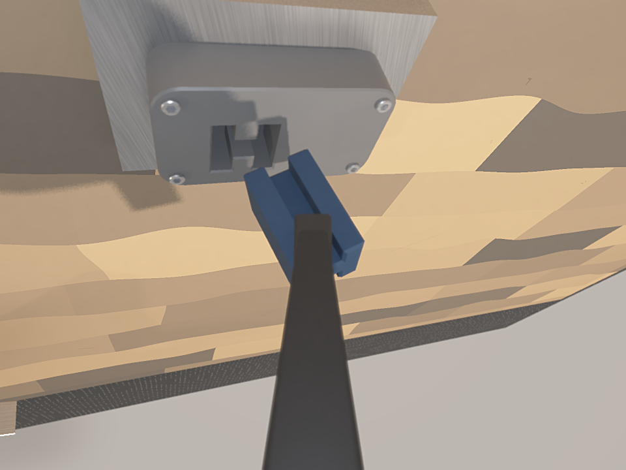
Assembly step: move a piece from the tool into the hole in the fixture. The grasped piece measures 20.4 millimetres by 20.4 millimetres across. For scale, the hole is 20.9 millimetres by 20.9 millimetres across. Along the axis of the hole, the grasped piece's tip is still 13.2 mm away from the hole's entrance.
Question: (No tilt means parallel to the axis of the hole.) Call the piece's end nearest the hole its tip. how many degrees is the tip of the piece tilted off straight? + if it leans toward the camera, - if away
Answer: +3°

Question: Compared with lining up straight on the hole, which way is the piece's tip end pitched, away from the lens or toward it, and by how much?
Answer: Toward the lens, 3°

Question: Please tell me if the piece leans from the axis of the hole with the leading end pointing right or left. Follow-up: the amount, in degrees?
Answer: 13° left

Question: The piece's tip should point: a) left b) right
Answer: b

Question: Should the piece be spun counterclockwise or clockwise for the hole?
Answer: Clockwise

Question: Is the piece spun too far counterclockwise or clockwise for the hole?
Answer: Counterclockwise

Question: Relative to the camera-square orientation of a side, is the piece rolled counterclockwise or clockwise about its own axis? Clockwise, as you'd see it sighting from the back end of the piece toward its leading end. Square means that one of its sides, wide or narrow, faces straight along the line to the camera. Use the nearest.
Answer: Clockwise

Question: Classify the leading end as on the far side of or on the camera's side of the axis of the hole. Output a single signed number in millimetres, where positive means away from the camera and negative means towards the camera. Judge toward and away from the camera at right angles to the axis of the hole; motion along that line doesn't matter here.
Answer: +1

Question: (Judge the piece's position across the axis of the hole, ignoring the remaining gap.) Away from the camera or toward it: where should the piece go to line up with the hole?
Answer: Toward it

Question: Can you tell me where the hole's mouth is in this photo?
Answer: (245, 149)

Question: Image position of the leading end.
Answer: (277, 179)

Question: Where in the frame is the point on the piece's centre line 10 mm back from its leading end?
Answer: (291, 204)

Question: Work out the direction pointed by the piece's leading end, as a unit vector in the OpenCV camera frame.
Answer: [-0.46, -0.81, 0.37]

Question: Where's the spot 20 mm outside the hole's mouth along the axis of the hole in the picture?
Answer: (256, 201)

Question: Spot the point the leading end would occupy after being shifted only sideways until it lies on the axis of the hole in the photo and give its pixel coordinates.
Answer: (252, 182)

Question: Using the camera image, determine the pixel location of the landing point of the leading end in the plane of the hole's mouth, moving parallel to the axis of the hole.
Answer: (268, 146)
